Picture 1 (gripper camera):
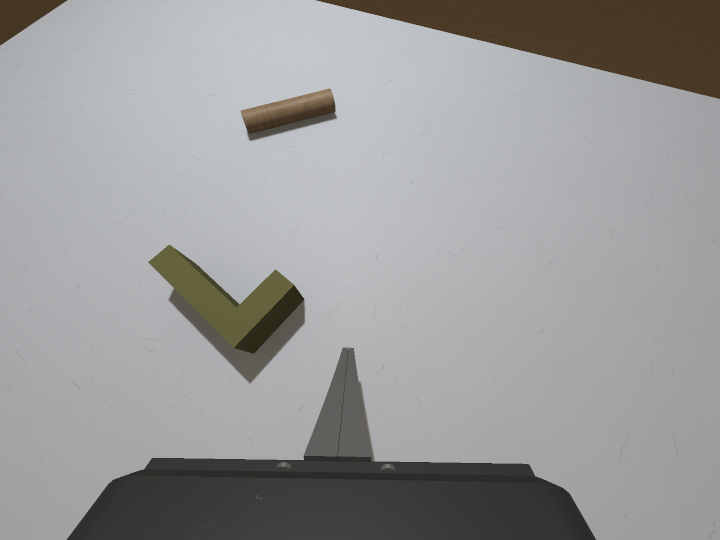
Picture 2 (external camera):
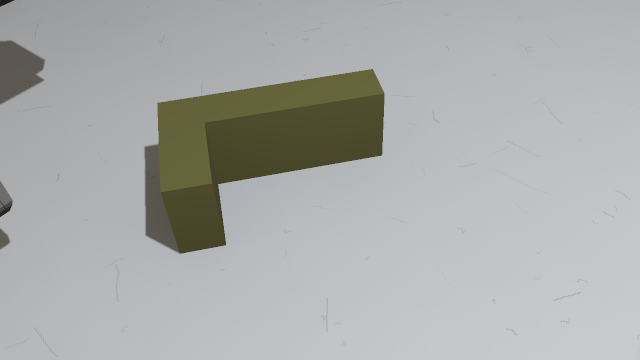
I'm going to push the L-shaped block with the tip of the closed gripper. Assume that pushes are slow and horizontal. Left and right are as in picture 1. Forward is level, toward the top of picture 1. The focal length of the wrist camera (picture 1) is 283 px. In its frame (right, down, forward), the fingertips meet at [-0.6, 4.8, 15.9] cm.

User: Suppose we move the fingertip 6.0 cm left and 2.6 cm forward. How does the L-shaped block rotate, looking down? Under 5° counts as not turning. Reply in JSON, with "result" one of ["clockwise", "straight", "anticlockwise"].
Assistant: {"result": "straight"}
